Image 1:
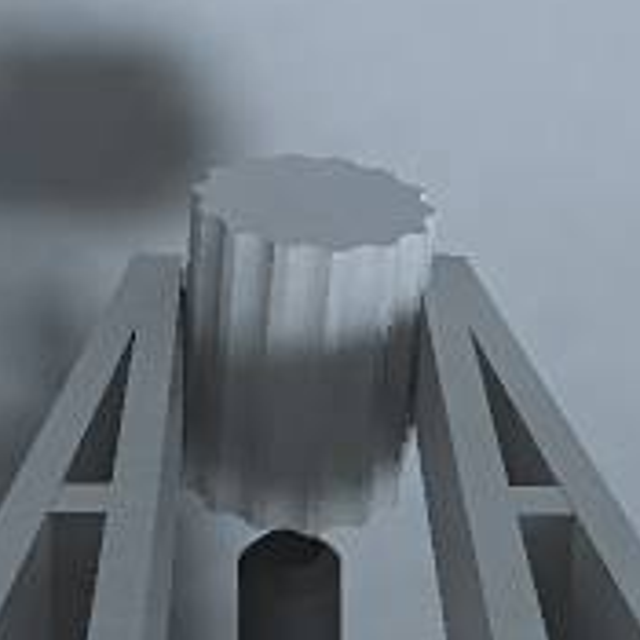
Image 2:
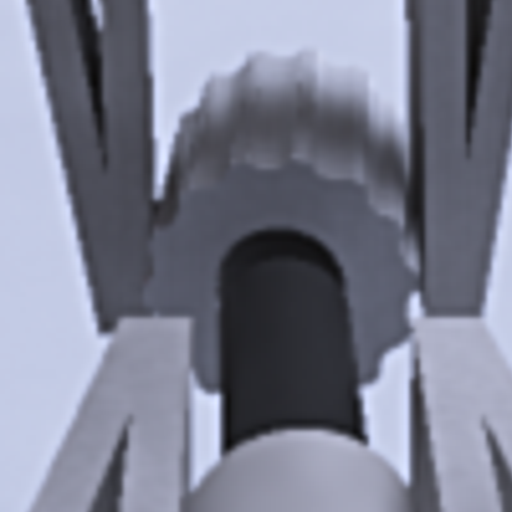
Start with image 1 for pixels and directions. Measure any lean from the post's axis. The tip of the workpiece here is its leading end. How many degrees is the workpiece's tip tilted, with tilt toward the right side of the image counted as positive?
-4°
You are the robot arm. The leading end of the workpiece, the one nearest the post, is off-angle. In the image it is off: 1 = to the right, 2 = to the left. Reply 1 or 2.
2
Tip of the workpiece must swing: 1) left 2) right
2
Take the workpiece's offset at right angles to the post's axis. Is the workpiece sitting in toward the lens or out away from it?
out
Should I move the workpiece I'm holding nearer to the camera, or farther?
I should move it nearer.
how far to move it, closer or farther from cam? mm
closer, 1.3 mm
